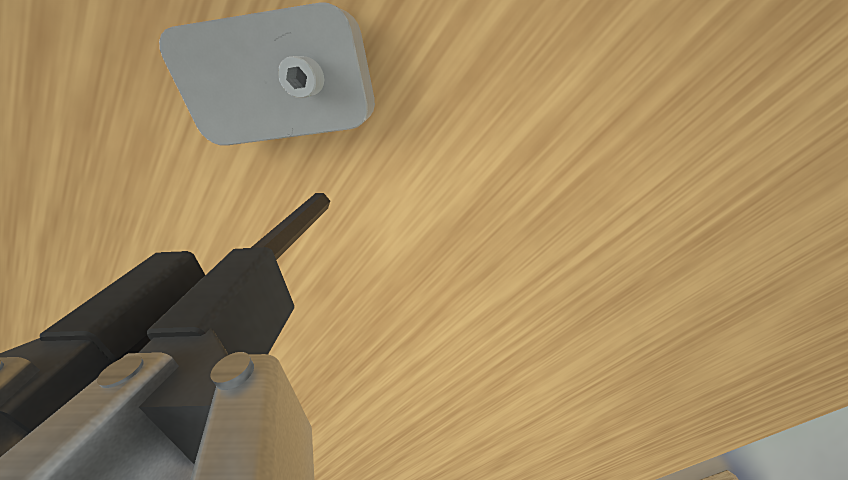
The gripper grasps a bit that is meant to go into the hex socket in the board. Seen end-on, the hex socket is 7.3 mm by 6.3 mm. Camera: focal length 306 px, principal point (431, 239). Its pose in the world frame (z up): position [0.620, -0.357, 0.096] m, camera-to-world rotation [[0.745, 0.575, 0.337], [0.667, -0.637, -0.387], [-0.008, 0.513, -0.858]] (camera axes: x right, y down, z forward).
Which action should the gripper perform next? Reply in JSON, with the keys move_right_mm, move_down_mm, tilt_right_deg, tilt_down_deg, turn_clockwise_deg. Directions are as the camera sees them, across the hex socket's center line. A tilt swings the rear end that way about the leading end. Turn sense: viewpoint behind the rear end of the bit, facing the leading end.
{"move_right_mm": -4.4, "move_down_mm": -39.7, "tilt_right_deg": 9, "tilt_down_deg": -1, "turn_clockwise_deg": -3}

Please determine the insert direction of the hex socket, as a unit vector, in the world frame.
[0.00, 0.00, -1.00]

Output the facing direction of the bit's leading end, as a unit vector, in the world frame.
[0.10, 0.11, -0.99]

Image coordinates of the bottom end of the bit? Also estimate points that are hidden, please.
(322, 200)

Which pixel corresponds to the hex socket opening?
(296, 78)

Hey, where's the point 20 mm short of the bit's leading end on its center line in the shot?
(293, 226)

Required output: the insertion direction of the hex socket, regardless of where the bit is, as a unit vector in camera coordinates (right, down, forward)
[0.01, -0.51, 0.86]

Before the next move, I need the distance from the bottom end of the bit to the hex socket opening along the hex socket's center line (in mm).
10 mm

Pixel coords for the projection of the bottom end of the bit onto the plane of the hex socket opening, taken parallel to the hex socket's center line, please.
(330, 190)
